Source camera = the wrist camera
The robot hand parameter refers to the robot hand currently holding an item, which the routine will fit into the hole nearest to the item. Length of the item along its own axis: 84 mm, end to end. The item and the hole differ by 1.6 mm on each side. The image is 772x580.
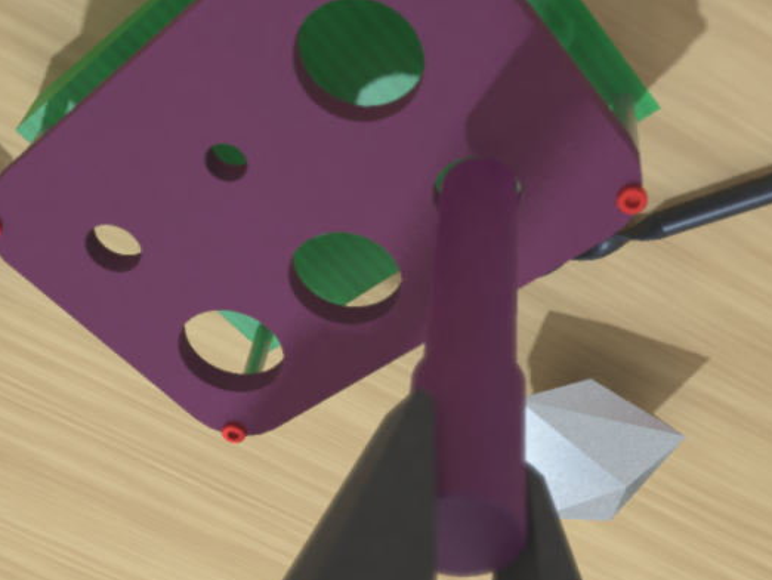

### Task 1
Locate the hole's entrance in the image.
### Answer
[476, 195]
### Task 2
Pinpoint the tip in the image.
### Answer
[479, 191]
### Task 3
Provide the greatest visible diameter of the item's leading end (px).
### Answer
78
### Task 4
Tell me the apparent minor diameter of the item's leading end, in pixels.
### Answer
65
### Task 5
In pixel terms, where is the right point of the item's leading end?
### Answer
[518, 194]
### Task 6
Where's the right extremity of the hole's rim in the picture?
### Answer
[520, 199]
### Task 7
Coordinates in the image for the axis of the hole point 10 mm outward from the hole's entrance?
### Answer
[473, 223]
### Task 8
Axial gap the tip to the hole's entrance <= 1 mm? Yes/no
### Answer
No
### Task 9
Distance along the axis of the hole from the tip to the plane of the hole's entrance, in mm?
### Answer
11.8 mm
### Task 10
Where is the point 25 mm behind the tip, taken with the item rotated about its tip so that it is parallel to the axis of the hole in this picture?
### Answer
[472, 268]
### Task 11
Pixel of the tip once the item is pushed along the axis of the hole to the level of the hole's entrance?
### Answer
[482, 158]
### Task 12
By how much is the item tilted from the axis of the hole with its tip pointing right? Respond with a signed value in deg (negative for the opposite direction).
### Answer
-1
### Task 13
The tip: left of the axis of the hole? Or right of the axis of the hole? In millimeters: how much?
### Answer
0.5 mm right
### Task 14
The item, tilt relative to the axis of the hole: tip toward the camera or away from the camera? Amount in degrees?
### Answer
1° toward
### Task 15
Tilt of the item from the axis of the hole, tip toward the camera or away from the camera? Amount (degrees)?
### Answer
1° toward
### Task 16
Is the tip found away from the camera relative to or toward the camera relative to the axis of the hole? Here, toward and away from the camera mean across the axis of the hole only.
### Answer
Toward
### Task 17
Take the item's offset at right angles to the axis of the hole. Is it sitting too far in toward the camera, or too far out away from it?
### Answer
Too far in toward the camera
